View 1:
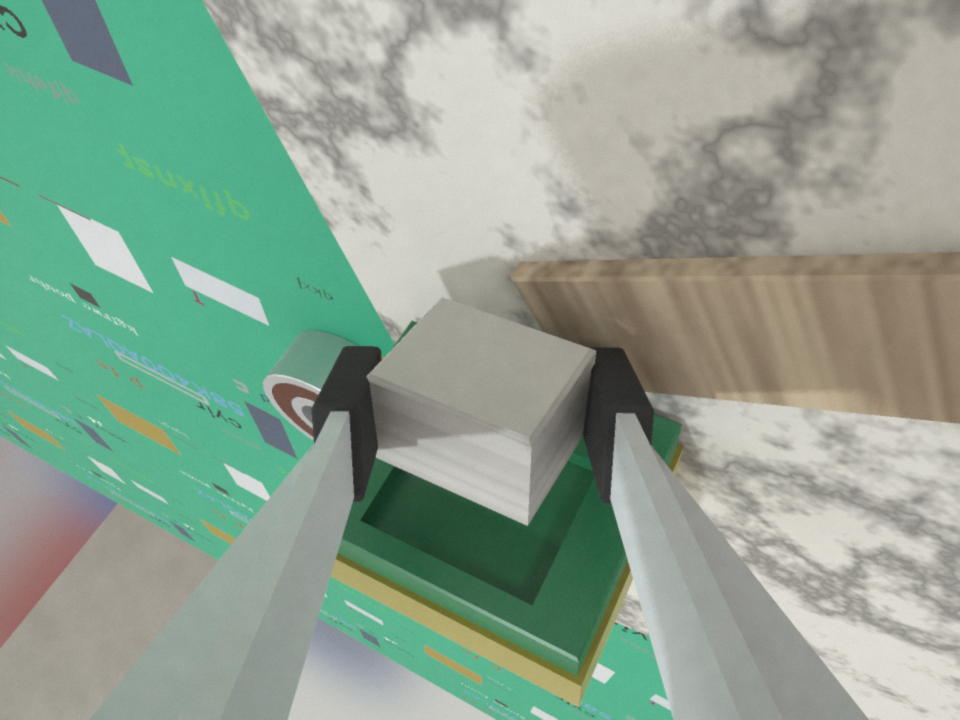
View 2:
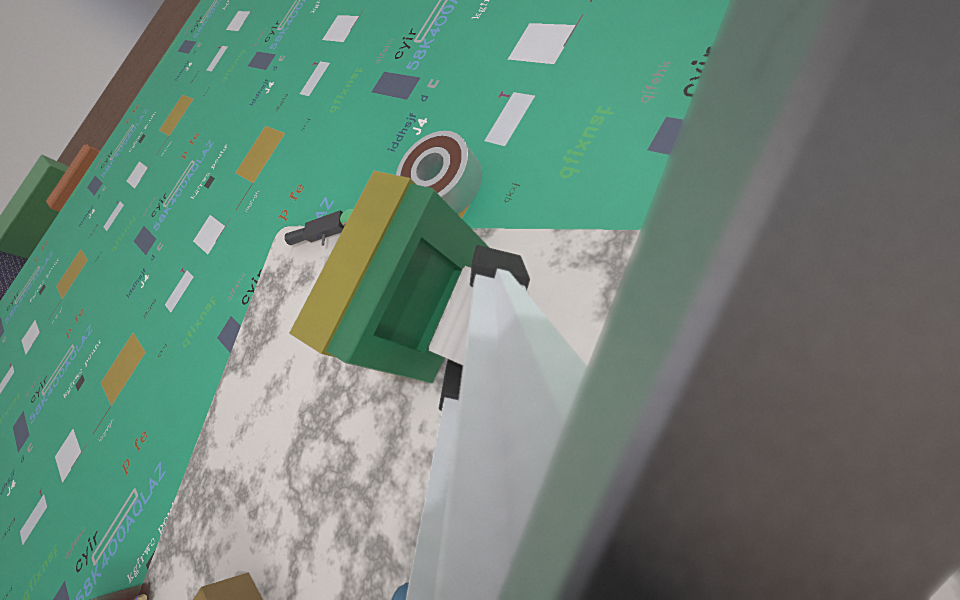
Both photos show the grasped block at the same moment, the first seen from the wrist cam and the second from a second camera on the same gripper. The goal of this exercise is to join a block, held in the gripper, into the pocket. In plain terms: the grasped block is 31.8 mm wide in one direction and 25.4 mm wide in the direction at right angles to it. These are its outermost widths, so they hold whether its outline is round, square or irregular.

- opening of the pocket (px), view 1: (481, 492)
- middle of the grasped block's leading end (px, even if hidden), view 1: (483, 446)
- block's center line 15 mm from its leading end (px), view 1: (482, 391)
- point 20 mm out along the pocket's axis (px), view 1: (472, 446)
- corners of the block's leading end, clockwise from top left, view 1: (447, 382), (580, 434), (525, 522), (383, 459)
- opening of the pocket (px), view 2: (423, 299)
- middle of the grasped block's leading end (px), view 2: (455, 314)
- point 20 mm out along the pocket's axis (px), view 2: (463, 316)
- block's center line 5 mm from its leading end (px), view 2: (467, 319)
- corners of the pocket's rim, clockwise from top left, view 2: (421, 236), (463, 270), (424, 353), (372, 335)
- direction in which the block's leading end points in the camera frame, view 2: [-0.89, -0.33, 0.30]
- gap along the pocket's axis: 15 mm
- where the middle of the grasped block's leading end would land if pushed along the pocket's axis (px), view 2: (427, 302)
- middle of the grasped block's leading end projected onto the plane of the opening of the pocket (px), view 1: (488, 480)

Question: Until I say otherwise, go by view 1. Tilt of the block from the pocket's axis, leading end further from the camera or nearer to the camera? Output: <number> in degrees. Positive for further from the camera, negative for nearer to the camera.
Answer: -12.0

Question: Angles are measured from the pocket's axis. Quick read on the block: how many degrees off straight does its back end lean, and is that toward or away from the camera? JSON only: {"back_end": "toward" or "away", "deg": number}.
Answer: {"back_end": "away", "deg": 12.0}

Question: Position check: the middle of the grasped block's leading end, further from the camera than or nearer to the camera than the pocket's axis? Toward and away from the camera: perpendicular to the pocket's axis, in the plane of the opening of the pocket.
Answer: further

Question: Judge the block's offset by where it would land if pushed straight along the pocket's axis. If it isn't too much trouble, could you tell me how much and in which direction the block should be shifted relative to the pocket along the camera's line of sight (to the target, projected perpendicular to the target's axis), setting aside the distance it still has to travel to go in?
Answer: 2 mm toward the camera

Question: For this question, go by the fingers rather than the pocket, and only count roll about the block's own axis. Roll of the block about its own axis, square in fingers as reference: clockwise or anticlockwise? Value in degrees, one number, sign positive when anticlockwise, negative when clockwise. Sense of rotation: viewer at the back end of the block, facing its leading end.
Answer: -28.9

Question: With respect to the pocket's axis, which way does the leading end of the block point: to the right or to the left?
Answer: left
